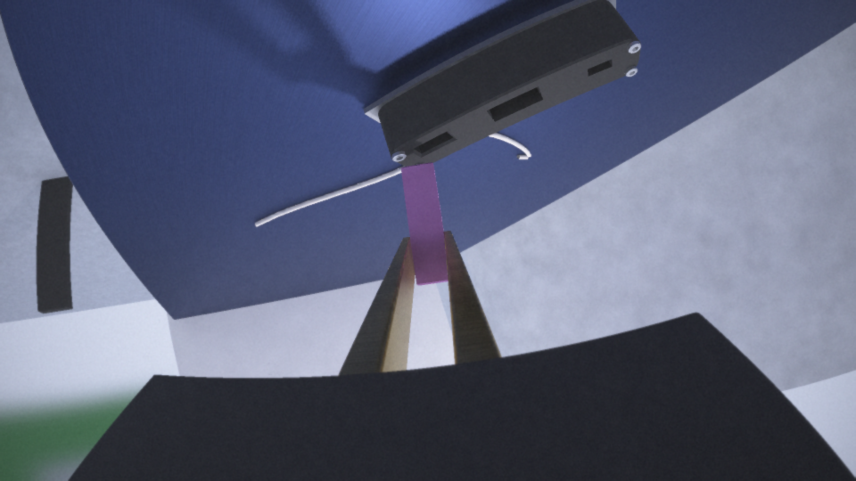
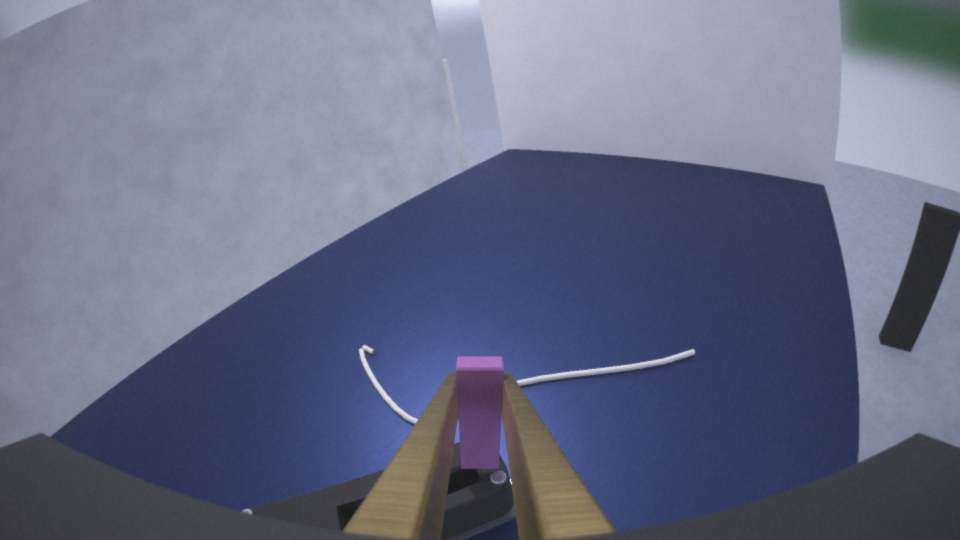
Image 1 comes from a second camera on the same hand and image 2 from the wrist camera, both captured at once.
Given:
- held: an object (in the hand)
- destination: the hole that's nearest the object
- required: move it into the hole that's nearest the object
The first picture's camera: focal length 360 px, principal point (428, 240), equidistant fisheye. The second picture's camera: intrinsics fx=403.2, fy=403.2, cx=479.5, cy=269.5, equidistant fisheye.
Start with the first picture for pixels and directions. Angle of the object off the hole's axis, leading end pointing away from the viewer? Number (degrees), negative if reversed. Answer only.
-4

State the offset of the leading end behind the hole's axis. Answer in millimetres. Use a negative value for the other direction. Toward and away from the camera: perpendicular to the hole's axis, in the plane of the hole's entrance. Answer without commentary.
2.7

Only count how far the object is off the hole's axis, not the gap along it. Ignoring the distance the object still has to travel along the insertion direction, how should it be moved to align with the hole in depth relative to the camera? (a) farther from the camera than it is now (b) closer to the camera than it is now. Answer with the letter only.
b

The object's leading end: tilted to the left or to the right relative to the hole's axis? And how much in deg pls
10° right

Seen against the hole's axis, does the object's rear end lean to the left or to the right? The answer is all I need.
Left

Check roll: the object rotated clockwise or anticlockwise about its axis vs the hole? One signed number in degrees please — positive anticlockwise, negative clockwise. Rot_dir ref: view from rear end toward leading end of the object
-21

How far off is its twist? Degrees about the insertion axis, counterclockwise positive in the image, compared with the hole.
-21
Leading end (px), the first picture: (417, 166)
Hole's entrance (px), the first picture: (433, 144)
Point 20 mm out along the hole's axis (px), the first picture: (446, 180)
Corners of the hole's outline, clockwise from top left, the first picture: (412, 150), (446, 133), (454, 139), (422, 155)
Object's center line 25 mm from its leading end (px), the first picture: (424, 215)
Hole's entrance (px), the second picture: (458, 478)
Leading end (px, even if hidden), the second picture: (479, 462)
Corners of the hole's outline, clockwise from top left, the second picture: (434, 477), (473, 462), (482, 479), (441, 495)
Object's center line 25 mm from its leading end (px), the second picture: (479, 425)
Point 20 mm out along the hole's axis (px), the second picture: (447, 454)
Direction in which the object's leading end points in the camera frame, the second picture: [0.00, 0.89, 0.45]
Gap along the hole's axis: 6.9 mm
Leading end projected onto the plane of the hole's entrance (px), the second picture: (482, 470)
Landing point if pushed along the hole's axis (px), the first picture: (413, 154)
